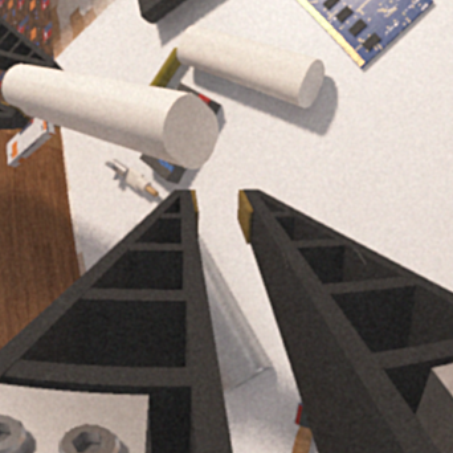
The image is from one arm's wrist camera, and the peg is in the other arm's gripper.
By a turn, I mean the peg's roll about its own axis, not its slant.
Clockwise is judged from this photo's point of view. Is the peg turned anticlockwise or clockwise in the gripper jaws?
Anticlockwise

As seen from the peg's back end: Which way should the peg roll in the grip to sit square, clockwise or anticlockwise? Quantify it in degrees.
Anticlockwise, 11 deg

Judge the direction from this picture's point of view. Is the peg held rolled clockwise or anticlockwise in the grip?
Anticlockwise

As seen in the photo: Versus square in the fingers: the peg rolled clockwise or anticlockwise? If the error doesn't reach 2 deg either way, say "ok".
Anticlockwise
